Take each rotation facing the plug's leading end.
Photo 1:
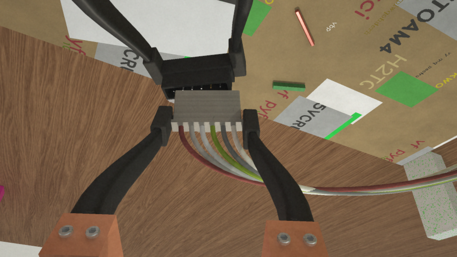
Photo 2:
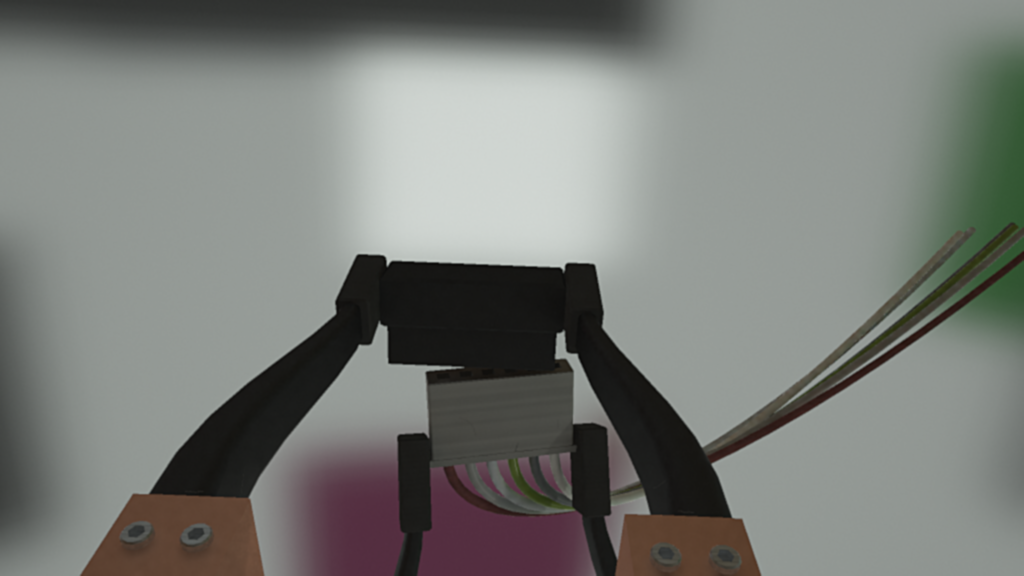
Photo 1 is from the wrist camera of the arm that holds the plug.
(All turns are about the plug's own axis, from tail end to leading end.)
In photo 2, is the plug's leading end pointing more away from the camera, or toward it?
Toward
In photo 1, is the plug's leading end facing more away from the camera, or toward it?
Away
